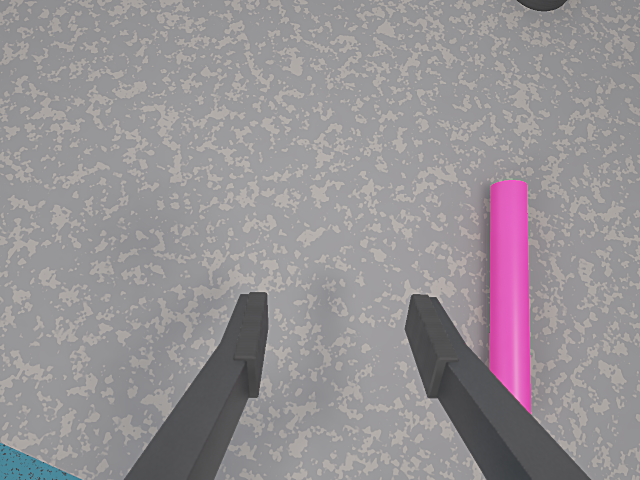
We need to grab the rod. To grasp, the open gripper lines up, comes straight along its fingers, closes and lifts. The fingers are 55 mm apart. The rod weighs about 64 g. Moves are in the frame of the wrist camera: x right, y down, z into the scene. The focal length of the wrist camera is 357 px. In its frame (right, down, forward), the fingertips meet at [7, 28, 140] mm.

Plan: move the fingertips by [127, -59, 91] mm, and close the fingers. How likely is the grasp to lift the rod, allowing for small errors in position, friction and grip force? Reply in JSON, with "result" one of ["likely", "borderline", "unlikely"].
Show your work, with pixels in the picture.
Open fingertips: [484, 191] and [566, 193]
Their height above the table: 37 mm
Way in: clear.
Between the pads: nothing. They close 11 mm short of it.
Answer: {"result": "unlikely"}

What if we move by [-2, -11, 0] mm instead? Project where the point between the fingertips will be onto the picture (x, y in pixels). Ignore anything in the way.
[332, 284]

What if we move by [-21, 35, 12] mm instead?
[288, 386]

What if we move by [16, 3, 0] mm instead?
[378, 319]

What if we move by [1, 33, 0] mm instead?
[340, 394]

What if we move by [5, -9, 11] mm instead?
[348, 285]

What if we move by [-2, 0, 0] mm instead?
[334, 311]

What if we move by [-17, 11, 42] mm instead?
[300, 317]
